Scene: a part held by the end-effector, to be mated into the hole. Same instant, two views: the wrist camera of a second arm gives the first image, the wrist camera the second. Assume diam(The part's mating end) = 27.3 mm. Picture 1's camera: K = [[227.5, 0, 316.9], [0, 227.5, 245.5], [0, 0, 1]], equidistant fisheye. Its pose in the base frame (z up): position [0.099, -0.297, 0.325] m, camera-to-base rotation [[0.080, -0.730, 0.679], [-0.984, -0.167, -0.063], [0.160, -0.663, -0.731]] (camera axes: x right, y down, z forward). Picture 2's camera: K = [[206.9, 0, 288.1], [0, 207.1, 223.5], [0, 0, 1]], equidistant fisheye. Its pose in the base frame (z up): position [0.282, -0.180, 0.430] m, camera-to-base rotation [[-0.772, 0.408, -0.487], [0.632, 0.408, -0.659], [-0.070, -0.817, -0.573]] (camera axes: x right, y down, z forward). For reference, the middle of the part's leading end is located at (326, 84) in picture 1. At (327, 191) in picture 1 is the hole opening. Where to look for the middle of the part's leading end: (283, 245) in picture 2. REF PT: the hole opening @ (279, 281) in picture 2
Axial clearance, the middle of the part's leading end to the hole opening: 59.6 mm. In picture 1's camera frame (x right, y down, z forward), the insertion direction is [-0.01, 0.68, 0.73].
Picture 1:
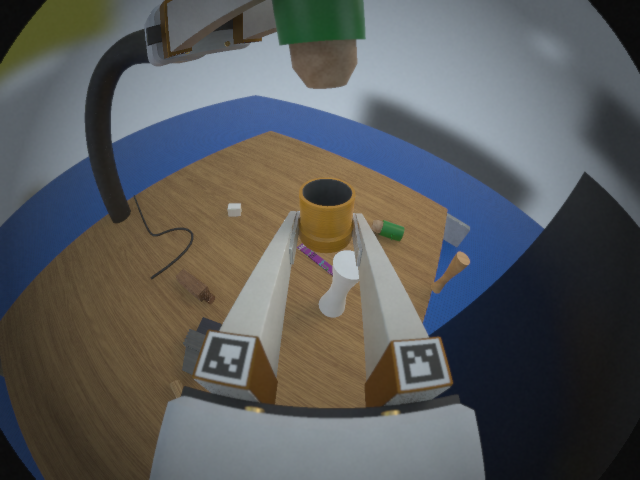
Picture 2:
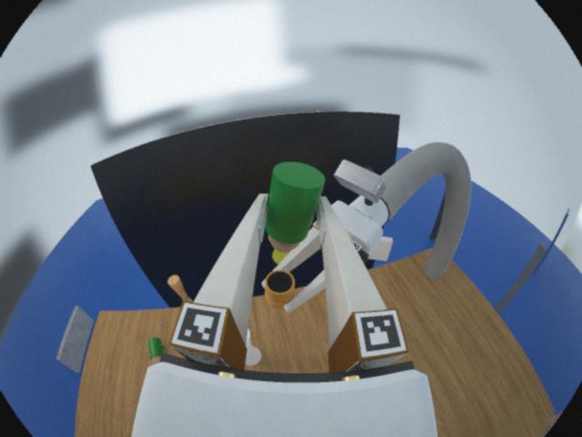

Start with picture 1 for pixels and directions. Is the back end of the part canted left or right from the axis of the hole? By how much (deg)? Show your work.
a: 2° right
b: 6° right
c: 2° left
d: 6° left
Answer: Tip at (326, 84)
30 mm back along its center line: (320, 20)
If it were straight, that would be at (327, 21)
The difference has a component of 7.5 px left
At about 2.52 px/mm, that's 7.5 / 2.52 = 3.0 mm
Its back end leans asin(3.0 / 30) = 6° that way, so its tip points right
Answer: d

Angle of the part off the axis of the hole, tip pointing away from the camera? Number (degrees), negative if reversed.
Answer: 6
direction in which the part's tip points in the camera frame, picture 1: [0.10, 0.60, 0.79]
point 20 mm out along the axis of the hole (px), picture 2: (279, 271)
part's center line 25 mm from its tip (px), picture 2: (287, 224)
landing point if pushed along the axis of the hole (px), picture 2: (282, 281)
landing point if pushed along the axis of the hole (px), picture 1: (323, 193)

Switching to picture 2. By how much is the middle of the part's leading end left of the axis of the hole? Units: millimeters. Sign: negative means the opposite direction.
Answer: -2.9

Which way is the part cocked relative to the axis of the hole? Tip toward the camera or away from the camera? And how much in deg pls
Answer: 1° away
